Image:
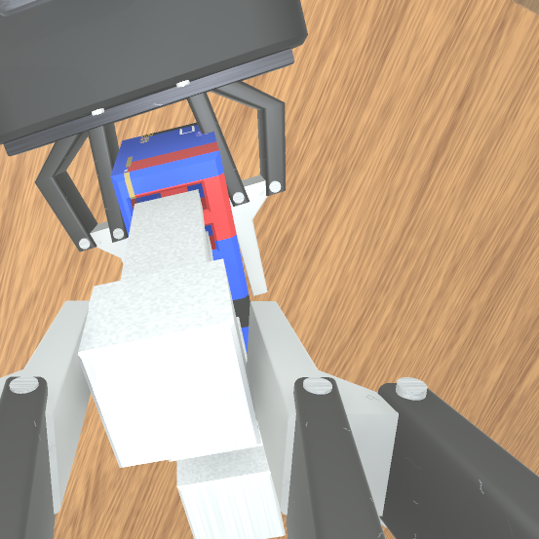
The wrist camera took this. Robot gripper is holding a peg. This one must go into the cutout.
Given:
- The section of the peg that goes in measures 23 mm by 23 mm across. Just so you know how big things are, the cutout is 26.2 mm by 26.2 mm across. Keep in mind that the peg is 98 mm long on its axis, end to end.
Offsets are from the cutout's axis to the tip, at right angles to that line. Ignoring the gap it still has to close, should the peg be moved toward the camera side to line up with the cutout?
No

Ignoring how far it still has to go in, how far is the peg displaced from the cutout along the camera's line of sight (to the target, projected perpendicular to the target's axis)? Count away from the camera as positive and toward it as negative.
-0.6 mm

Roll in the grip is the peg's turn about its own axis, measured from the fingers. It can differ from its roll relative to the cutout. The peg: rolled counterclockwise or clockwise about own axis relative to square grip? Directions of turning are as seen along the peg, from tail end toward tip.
counterclockwise

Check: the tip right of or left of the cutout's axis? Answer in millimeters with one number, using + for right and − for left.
-0.1

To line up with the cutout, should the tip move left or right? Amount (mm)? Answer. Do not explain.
right, 0.1 mm

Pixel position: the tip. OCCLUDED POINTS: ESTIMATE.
(173, 225)

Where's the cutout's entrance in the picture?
(174, 225)

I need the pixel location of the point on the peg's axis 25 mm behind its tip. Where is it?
(173, 254)

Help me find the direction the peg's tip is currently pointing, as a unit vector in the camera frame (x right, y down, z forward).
[0.01, -0.46, 0.89]

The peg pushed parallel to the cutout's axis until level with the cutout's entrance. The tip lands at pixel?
(173, 224)

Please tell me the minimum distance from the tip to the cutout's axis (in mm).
0.6 mm
